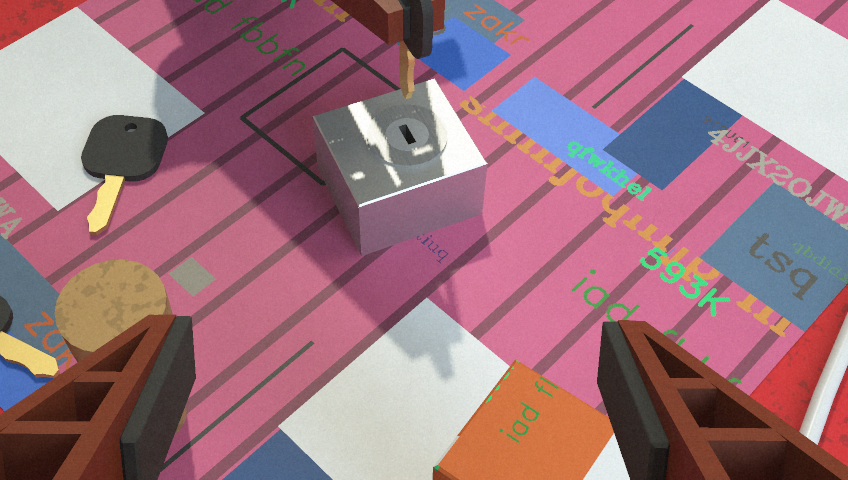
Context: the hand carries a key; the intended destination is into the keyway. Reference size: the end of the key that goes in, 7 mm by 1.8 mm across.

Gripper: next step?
It's lined up and straight, so guide it straight in.
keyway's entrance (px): (407, 134)
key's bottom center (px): (407, 96)
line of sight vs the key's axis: 43.3 deg
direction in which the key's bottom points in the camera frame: [-0.02, 0.58, 0.82]
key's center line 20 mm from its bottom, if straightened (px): (407, 44)
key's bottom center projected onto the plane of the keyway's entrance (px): (406, 133)
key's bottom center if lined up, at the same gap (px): (407, 96)
